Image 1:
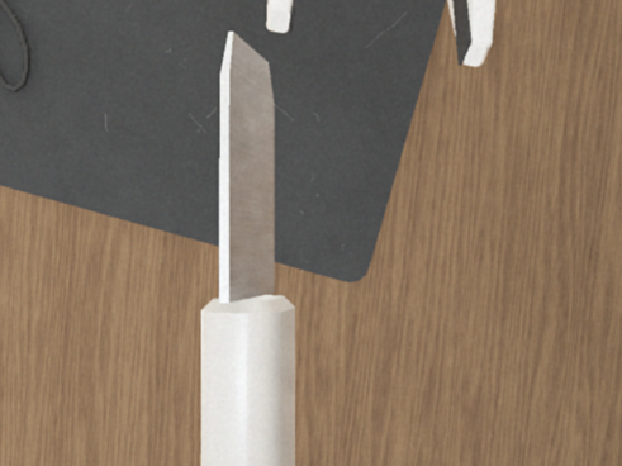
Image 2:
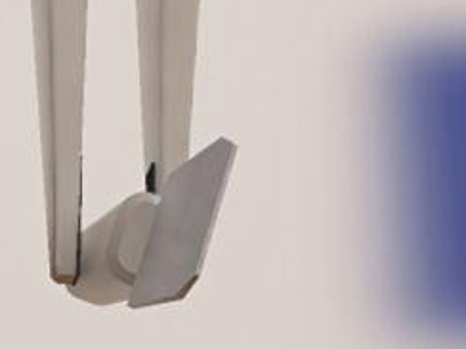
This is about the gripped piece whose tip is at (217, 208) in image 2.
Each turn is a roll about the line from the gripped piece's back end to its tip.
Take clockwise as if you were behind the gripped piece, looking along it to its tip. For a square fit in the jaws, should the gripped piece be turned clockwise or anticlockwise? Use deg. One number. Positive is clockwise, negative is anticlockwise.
15

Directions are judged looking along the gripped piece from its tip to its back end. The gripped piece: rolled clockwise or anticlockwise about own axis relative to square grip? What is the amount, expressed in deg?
clockwise, 15°

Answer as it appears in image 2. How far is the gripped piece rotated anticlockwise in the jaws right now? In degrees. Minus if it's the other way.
-15

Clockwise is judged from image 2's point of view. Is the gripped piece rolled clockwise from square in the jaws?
yes
